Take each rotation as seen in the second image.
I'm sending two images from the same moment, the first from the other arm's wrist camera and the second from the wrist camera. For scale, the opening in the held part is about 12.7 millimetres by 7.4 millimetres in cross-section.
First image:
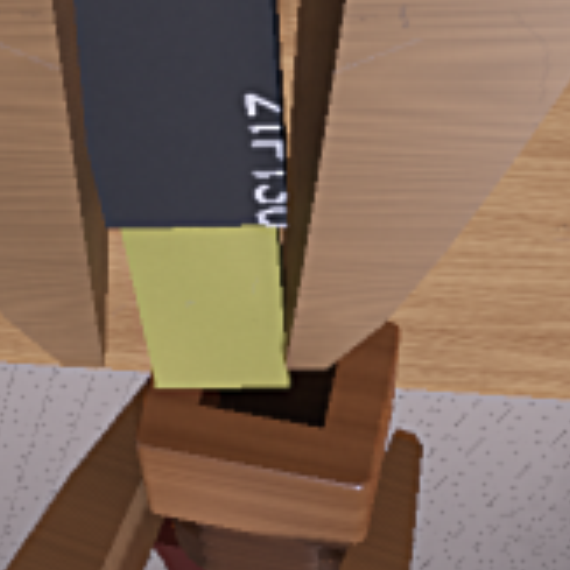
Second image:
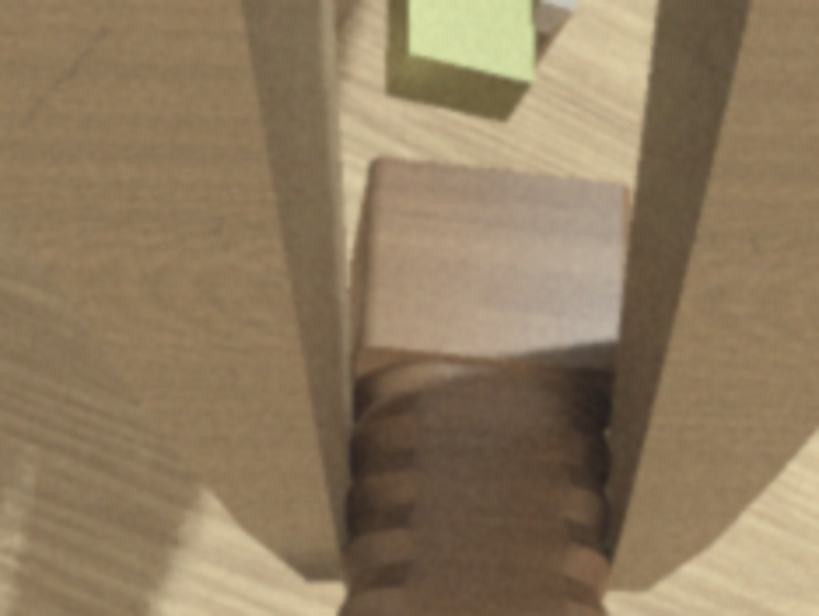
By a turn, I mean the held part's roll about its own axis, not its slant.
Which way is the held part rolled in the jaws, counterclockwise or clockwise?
clockwise
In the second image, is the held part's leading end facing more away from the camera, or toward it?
away
